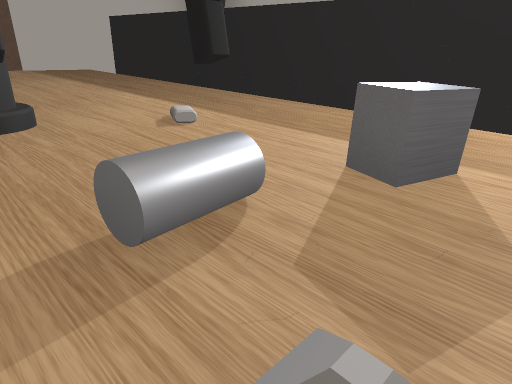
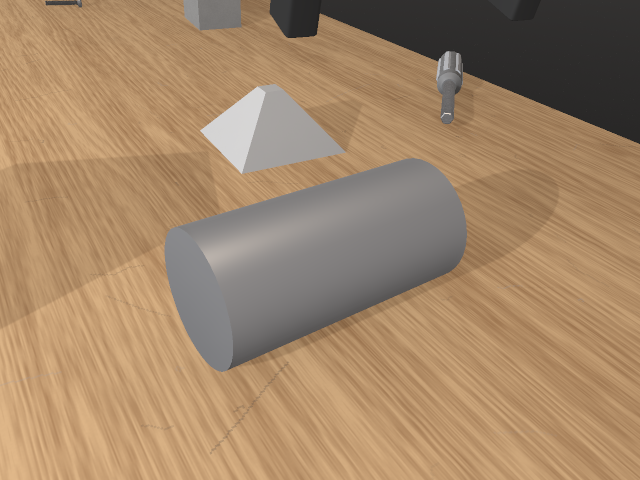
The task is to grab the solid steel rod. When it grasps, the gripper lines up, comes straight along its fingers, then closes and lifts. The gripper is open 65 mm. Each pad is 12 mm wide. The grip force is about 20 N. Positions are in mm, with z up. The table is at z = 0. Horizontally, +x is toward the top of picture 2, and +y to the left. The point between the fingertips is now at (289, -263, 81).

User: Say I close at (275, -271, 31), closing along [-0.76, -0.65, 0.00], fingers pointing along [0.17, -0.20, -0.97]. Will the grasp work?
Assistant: No.
